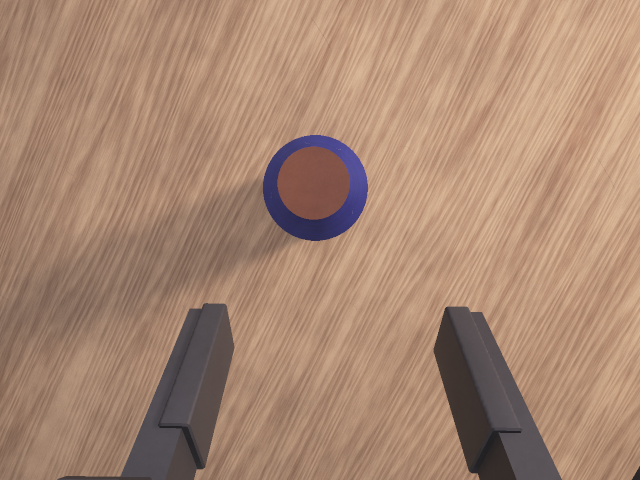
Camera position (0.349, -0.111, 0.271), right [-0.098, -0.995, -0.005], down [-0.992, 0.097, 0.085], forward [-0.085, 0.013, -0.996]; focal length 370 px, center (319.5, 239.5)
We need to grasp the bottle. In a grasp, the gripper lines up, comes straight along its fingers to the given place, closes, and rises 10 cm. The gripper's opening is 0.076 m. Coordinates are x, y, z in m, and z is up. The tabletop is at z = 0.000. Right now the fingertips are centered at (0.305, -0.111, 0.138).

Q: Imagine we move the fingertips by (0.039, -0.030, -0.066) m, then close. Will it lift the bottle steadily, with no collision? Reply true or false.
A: false

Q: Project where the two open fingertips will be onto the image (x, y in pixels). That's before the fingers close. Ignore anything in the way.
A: (307, 210) and (449, 212)
